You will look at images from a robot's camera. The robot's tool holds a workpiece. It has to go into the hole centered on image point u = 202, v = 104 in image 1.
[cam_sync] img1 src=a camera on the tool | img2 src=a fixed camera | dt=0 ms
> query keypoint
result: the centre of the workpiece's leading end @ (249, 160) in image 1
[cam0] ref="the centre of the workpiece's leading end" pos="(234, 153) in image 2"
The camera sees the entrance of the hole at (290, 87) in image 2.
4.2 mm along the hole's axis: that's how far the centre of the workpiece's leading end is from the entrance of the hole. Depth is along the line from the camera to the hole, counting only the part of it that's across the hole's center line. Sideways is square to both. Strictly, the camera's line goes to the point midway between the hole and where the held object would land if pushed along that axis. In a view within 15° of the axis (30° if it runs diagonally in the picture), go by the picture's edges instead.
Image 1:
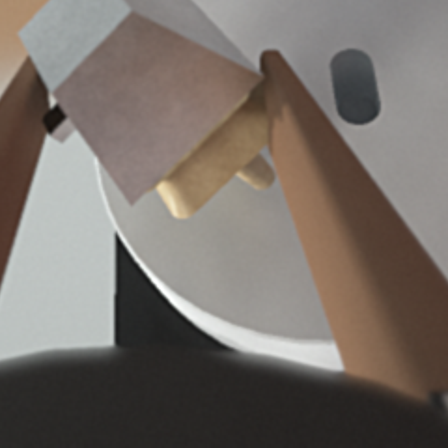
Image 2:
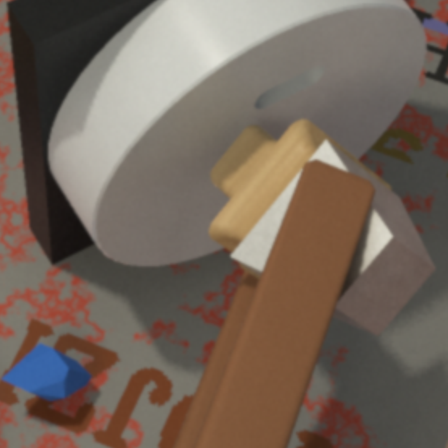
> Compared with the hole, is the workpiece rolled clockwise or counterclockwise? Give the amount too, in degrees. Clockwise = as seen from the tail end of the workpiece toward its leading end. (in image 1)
31° counterclockwise
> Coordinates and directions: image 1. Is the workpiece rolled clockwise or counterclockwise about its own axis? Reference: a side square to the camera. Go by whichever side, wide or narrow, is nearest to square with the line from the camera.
clockwise
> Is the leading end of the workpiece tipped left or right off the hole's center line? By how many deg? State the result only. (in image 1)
19° right
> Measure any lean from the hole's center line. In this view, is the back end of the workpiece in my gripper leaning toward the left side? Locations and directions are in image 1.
Yes
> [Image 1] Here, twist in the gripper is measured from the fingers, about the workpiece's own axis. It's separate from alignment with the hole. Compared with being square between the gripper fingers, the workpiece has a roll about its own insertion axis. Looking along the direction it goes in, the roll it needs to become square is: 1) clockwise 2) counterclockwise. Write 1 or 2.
1
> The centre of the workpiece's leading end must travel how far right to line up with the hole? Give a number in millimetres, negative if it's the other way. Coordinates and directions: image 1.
-5.0
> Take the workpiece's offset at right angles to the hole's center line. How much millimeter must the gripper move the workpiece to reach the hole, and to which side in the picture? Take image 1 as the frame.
5.0 mm to the left
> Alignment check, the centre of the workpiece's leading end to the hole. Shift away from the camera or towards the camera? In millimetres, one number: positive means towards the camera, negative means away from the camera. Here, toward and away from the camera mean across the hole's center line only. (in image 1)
-19.8
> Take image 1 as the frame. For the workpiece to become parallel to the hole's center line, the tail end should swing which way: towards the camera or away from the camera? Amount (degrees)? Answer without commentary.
9° towards
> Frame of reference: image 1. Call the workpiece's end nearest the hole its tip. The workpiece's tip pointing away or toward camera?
toward
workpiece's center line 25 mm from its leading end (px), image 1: (185, 110)
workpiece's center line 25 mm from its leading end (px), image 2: (292, 204)
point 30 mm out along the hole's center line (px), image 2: (357, 180)
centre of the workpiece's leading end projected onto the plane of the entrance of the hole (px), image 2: (225, 140)
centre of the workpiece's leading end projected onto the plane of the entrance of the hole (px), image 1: (252, 168)
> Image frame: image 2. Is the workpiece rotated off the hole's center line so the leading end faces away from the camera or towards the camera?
away
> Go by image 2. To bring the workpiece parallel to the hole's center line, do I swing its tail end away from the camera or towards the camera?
away
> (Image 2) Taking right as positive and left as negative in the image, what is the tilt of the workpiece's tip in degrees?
-10°
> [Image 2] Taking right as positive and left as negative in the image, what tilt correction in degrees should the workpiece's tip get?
10°
